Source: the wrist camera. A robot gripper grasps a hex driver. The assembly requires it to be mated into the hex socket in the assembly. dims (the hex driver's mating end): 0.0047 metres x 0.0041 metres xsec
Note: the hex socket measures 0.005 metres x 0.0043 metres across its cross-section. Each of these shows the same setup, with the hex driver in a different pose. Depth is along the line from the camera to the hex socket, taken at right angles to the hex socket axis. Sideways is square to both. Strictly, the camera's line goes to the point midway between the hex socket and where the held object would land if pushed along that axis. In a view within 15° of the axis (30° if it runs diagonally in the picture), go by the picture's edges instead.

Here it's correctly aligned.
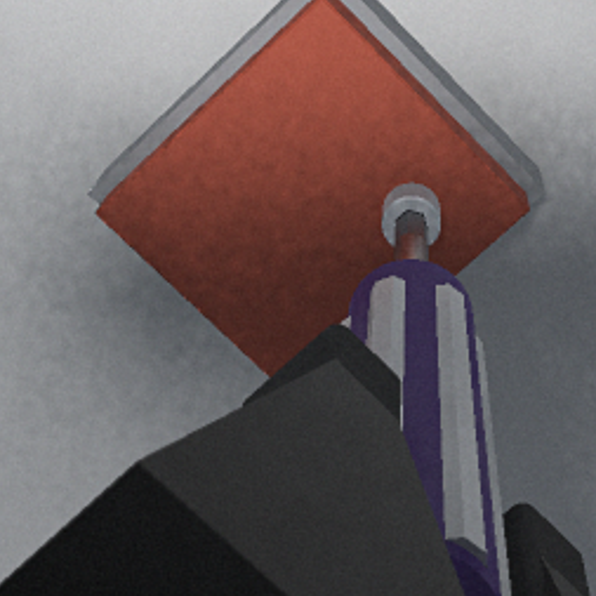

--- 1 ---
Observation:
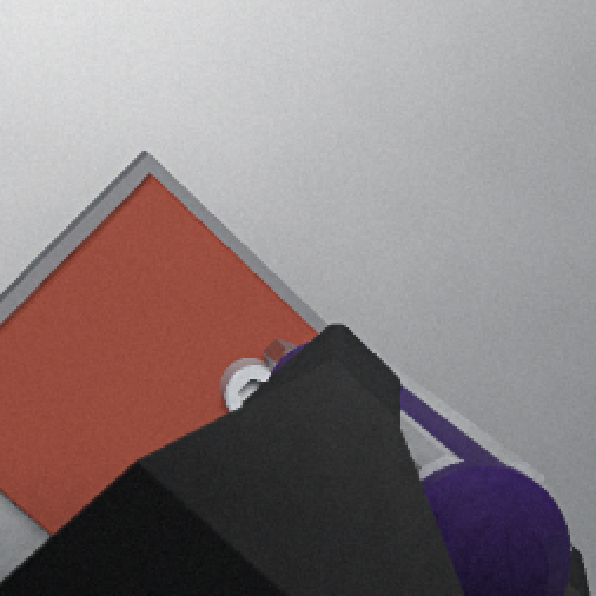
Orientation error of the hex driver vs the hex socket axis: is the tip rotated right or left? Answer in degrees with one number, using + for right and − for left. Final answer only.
0

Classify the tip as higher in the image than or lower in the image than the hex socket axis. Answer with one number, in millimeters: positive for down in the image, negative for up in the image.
-6.0

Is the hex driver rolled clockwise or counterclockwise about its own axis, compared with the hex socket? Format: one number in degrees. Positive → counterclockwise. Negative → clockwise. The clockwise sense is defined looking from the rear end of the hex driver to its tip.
0

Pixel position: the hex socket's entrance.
(255,394)

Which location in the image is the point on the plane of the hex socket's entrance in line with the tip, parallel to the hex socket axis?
(277,352)

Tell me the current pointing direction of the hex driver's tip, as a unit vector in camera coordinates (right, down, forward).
[-0.25, -0.04, 0.97]

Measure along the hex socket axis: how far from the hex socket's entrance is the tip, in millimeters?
Can't tell exactly when looking along the axis: probably 0 to 14 mm. A look from the side would help.

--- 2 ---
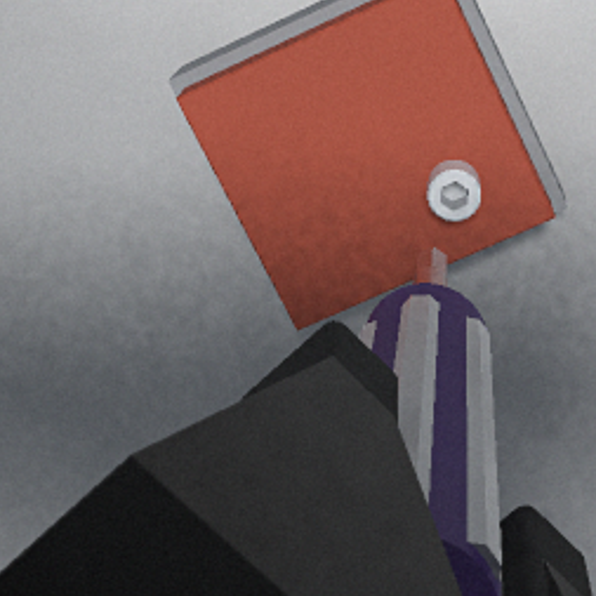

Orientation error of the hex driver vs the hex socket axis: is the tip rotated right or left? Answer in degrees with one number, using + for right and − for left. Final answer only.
1

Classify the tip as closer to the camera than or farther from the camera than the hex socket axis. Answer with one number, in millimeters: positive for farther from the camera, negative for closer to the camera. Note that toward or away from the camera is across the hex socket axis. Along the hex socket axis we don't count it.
3.6

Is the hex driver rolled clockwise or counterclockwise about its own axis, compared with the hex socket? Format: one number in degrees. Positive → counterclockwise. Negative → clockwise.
1

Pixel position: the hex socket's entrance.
(454,196)

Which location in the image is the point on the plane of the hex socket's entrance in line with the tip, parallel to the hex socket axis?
(432,218)

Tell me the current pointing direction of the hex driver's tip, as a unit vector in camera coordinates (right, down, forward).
[0.03, -0.22, 0.97]

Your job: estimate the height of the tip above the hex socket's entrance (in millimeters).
21.2

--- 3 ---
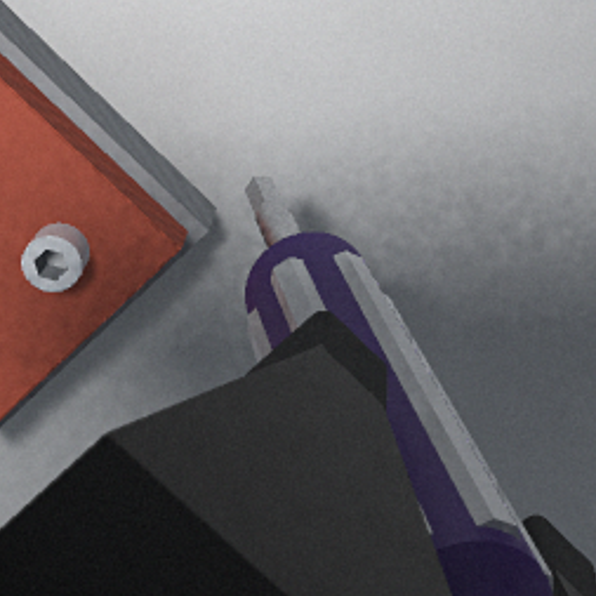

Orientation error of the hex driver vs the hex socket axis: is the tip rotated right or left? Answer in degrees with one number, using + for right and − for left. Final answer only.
-14

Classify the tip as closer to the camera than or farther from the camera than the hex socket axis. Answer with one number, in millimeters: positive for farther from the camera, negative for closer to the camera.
-23.8

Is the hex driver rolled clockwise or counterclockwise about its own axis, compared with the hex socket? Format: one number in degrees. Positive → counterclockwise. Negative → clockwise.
11

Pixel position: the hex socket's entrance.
(51,265)

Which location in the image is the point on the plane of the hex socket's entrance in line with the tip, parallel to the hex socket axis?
(261,185)

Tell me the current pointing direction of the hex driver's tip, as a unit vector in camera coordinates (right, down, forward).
[-0.26, -0.34, 0.90]

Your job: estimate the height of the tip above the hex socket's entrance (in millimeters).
2.3

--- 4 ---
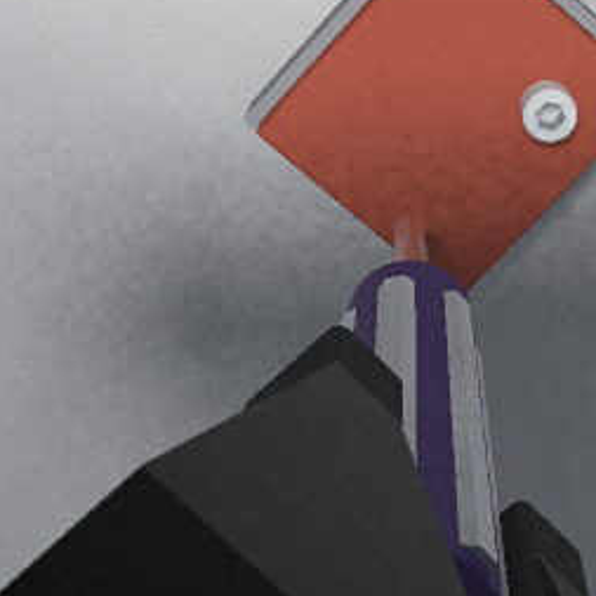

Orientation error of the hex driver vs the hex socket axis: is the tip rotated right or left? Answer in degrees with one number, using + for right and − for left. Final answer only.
0

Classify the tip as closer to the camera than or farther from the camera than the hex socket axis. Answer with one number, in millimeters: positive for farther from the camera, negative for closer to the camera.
6.7

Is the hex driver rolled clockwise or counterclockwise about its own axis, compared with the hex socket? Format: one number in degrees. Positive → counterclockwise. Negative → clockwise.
-14

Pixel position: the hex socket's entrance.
(550,116)

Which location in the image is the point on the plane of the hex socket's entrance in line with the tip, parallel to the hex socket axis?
(410,182)

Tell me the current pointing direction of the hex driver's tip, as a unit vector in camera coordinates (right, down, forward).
[0.00, -0.28, 0.96]

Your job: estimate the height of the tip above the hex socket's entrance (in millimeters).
21.3
